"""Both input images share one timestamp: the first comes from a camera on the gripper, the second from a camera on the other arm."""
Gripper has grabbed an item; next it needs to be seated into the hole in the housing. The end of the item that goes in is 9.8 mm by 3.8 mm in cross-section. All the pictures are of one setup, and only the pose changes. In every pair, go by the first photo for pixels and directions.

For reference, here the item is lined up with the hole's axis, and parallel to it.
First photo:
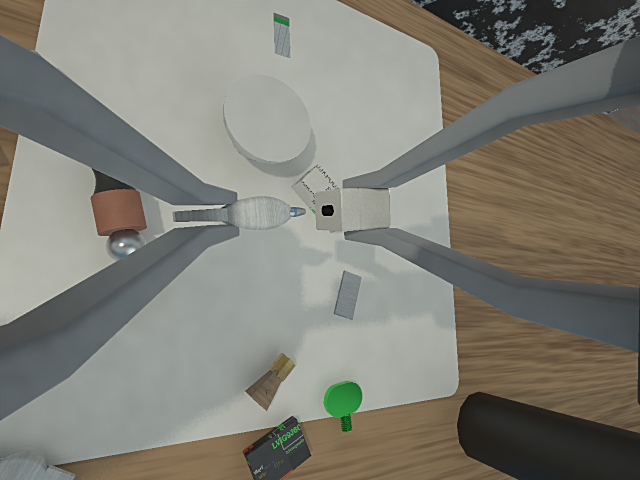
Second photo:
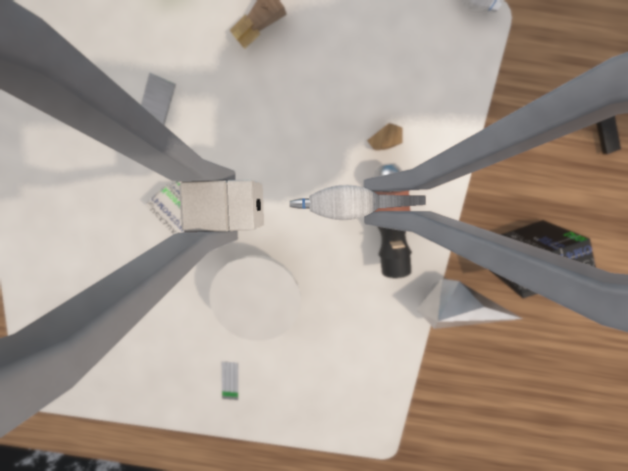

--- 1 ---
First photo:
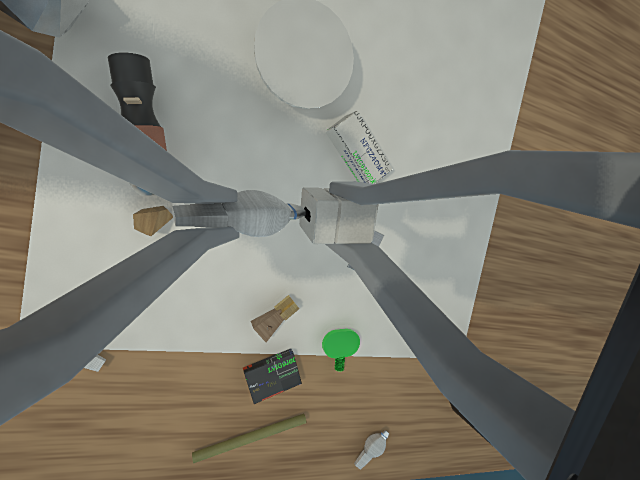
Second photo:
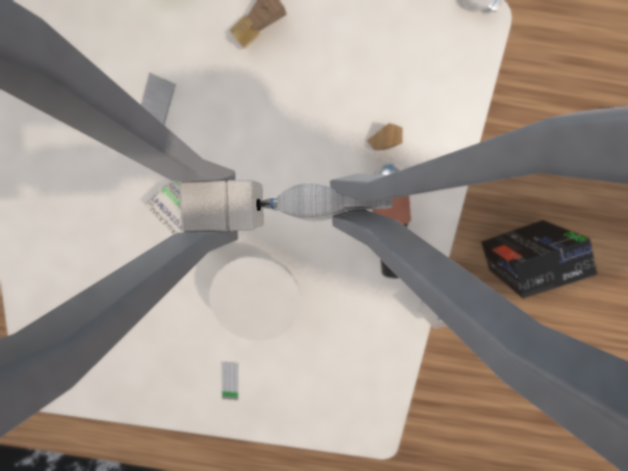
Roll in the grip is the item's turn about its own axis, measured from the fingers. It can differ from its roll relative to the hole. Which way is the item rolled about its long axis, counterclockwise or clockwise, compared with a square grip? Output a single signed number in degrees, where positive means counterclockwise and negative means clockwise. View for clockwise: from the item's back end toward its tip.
-25.0
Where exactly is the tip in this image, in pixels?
(302, 210)

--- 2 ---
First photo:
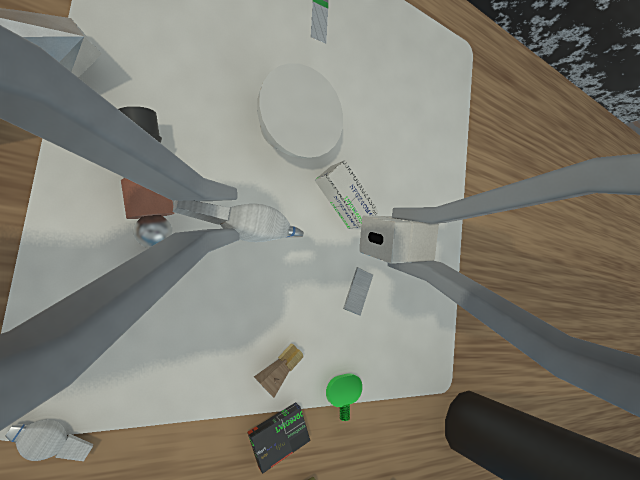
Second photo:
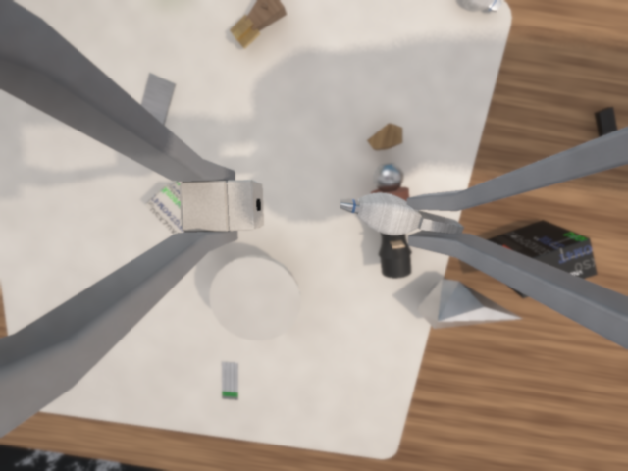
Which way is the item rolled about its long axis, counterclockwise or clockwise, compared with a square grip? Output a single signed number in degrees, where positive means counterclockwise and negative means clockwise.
+8.1
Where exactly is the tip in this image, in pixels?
(300, 234)

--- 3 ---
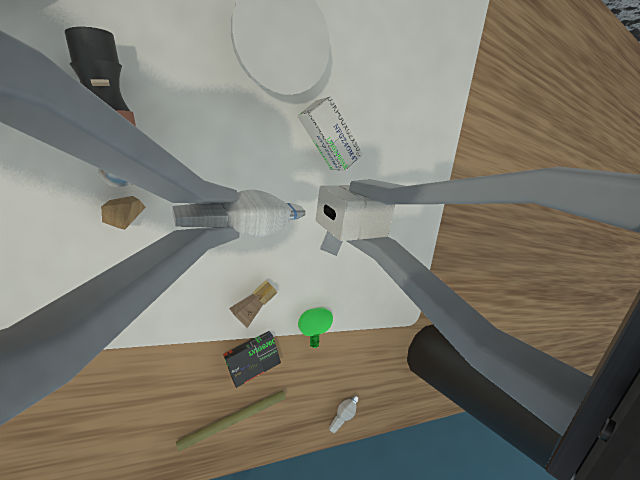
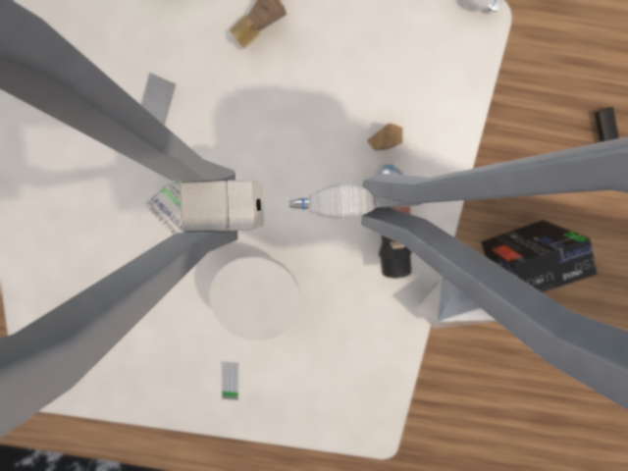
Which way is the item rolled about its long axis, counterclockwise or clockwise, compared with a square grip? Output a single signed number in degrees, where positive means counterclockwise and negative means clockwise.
-25.5
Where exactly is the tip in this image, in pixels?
(302, 210)

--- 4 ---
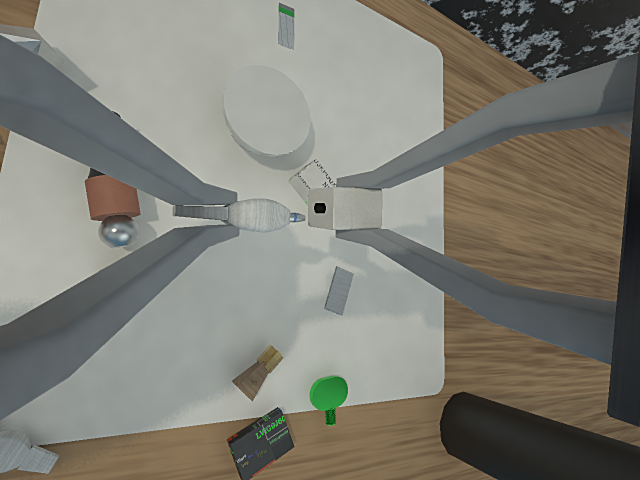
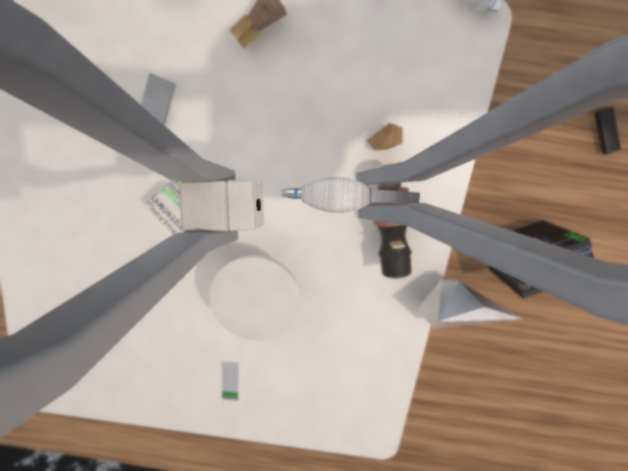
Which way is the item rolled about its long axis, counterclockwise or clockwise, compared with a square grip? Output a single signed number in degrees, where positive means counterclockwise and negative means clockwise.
0.0
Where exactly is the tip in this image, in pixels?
(302, 218)
